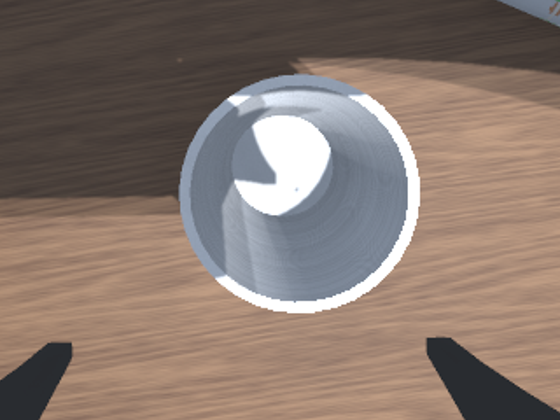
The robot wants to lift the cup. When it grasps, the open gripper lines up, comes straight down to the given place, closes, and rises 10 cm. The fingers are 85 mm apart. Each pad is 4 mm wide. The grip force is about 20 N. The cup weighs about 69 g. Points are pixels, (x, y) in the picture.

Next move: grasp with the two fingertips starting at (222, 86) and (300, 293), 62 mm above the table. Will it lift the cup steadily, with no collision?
Yes.
